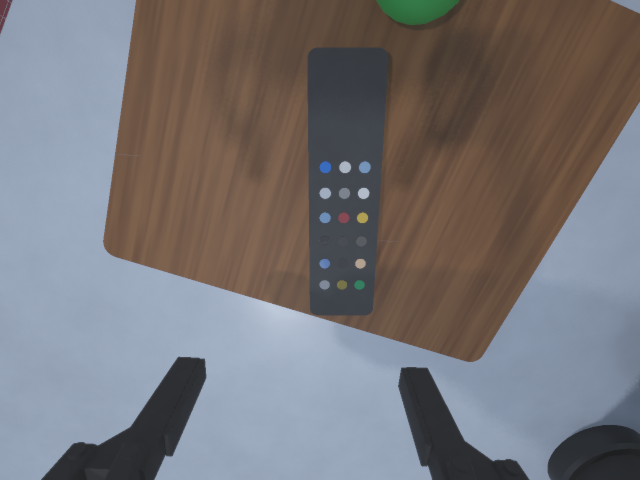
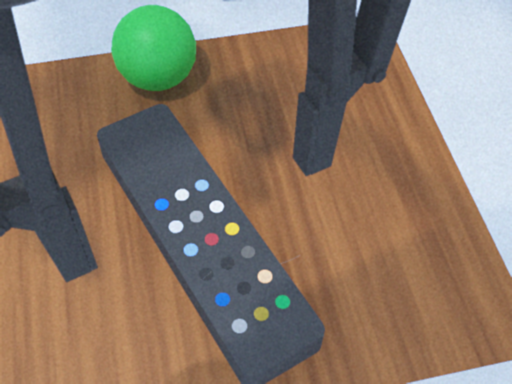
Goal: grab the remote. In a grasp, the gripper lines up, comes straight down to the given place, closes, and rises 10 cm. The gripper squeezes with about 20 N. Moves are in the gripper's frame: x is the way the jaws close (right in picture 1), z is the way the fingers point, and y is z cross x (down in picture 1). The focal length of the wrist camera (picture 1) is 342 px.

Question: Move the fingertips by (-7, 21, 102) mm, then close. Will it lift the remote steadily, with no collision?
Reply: No.

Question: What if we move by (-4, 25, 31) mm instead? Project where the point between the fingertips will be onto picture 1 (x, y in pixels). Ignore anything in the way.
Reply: (296, 367)

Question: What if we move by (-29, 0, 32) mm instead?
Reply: (248, 325)

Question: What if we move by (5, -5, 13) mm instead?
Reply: (315, 344)

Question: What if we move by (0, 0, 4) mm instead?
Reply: (303, 365)
